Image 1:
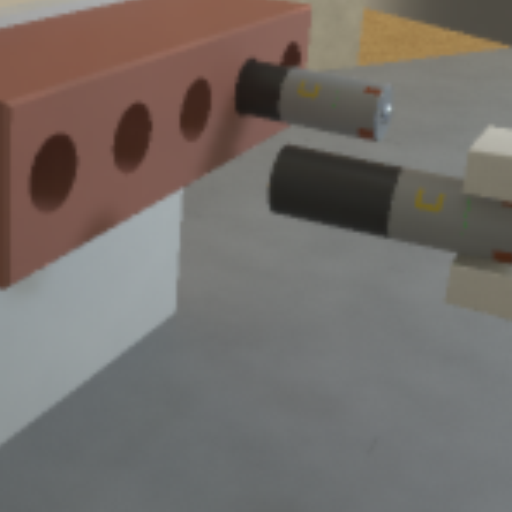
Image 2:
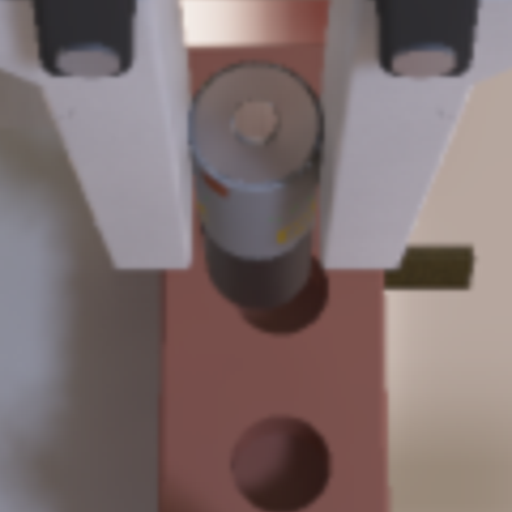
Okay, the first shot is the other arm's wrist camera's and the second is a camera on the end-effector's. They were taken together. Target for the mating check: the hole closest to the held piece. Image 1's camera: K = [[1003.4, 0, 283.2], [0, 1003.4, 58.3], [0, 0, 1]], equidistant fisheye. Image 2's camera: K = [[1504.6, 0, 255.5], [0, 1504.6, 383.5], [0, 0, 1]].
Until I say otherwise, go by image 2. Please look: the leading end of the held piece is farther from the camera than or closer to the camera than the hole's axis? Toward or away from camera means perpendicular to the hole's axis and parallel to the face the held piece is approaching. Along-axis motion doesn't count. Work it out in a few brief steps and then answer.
Image 2: tip at (258, 259), hole at (280, 288)
Image 1: tip at (279, 178), hole at (132, 138)
Let g be the gap along the axis, d the offset away from image 2's camera, and s the offset to the right in image 2
s ≈ -3.3 mm
In image 2 it looks 3.7 mm out along the axis: 0.31 g + 0.95 d + 0.02 s = 3.7
In image 1 it looks 30.5 mm out along the axis: 0.87 g - 0.46 d - 0.15 s = 30.5
Solving: g = 31.2 mm, d = -6.2 mm
Answer: closer
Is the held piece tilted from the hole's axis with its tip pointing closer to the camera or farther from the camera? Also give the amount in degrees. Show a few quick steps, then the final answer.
If it were straight, the held piece would be seen about 19° from end-on
It's seen about 16° from end-on
Its rear end leans 19 - 16 = 3° closer to the camera, so its tip points farther from the camera
Answer: farther, 3°
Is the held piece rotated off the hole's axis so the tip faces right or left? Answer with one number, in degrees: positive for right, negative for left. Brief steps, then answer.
Tip at (258, 259)
50 mm back along its center line: (255, 124)
If it were straight, that would be at (259, 102)
The difference has a component of 3.1 px left
At about 9.68 px/mm, that's 3.1 / 9.68 = 0.3 mm
Its rear end leans asin(0.3 / 50) = 0° that way
Answer: 0
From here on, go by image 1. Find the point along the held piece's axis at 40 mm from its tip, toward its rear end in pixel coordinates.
(474, 218)
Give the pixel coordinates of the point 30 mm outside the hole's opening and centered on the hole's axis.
(264, 168)
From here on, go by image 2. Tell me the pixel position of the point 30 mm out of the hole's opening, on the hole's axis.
(283, 220)
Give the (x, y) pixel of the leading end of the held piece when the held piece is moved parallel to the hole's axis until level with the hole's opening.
(258, 324)
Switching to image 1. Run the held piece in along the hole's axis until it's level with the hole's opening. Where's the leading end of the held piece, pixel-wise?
(146, 147)
